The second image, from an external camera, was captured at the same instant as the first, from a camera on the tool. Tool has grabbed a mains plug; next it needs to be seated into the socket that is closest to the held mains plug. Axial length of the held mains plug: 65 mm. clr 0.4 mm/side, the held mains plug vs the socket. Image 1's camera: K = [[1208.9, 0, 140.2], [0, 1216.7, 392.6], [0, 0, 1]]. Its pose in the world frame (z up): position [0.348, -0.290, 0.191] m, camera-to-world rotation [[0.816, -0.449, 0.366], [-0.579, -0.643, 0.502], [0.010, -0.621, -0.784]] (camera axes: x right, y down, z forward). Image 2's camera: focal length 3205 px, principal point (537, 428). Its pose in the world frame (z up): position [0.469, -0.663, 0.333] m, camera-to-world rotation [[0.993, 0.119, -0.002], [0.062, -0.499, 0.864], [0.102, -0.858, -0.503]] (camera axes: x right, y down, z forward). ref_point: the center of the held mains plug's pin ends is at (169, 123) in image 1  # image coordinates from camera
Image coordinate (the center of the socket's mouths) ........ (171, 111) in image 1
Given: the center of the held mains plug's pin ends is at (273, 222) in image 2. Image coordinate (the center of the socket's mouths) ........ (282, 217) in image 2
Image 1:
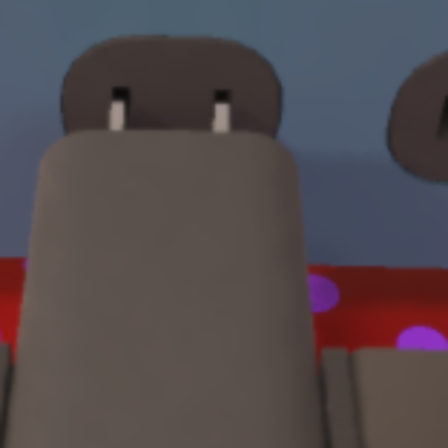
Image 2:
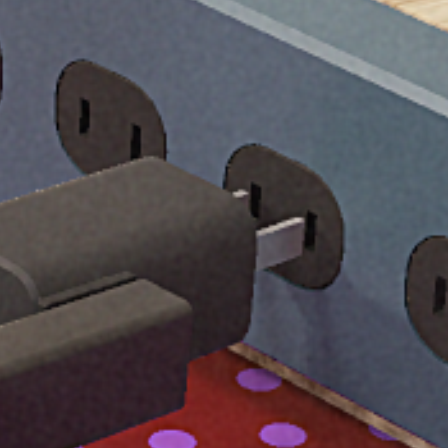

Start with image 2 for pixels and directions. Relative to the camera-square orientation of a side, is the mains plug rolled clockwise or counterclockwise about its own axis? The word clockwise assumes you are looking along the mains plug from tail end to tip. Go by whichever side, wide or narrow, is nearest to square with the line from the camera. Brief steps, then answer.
Across its tip, its midline runs from (271, 239) to (274, 204)
Square to the camera, that would run from (279, 240) to (266, 203)
So it's rolled about 34° clockwise
Answer: Clockwise
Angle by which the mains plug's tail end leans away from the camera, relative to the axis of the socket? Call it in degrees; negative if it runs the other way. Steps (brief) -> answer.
Tip at (273, 222)
50 mm back along its center line: (44, 301)
If it were straight, that would be at (44, 314)
The difference has a component of 5.7 px closer to the camera
At about 3.93 px/mm, that's 5.7 / 3.93 = 1.5 mm
Its tail end leans asin(1.5 / 50) = 2° that way, so its tip points farther from the camera
Answer: -2
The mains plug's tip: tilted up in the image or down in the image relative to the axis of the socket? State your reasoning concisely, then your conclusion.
Tip at (273, 222)
50 mm back along its center line: (44, 301)
If it were straight, that would be at (44, 314)
The difference has a component of 12.3 px up in the image
At about 6.57 px/mm, that's 12.3 / 6.57 = 1.9 mm
Its tail end leans asin(1.9 / 50) = 2° that way, so its tip points down in the image
Answer: Down
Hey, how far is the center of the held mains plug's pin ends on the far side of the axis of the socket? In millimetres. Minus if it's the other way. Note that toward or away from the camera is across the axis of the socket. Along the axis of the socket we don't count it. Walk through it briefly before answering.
Image 2: tip at (273, 222), socket at (282, 217)
Image 1: tip at (169, 123), socket at (171, 111)
Let g be the gap along the axis, d the offset away from image 2's camera, and s the offset downward in image 2
s ≈ 0.1 mm
In image 2 it looks 1.7 mm out along the axis: 0.75 g + 0.66 d = 1.7
In image 1 it looks -0.2 mm across the axis (right is positive): -0.81 d + 0.59 s = -0.2
Solving: g = 2.0 mm, d = 0.3 mm
Answer: +0.3
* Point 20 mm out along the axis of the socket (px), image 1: (169, 223)
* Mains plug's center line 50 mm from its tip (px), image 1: (164, 436)
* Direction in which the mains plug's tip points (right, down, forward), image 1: [0.03, -0.75, 0.66]
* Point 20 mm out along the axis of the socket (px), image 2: (195, 253)
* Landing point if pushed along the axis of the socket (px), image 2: (281, 218)
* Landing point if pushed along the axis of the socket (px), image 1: (169, 113)
